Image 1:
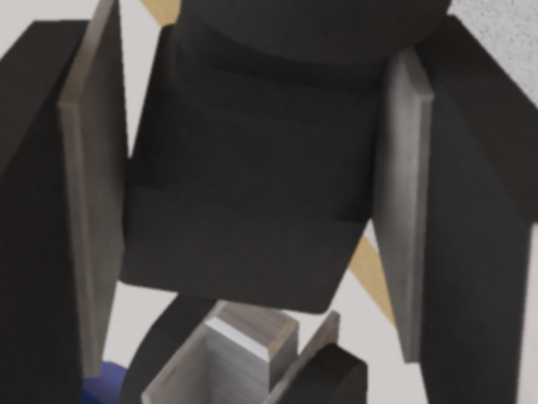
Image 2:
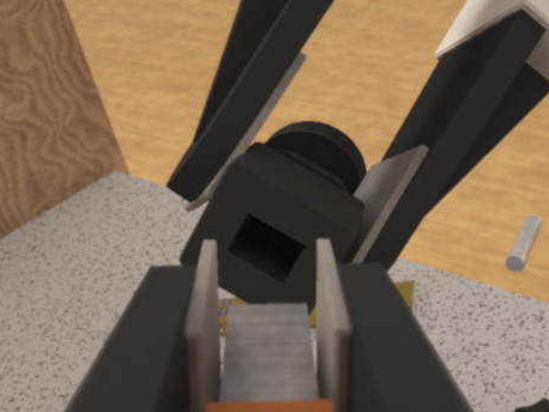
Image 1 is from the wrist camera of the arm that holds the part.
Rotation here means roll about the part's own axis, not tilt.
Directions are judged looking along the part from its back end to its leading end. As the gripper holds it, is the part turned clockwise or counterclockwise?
clockwise
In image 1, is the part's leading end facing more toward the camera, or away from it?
away
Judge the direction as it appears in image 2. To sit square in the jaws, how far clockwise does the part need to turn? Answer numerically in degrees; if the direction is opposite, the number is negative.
+8
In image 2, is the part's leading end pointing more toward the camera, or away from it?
toward
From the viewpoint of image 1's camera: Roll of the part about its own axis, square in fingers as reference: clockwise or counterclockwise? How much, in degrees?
8 deg clockwise
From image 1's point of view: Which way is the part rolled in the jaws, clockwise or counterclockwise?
clockwise
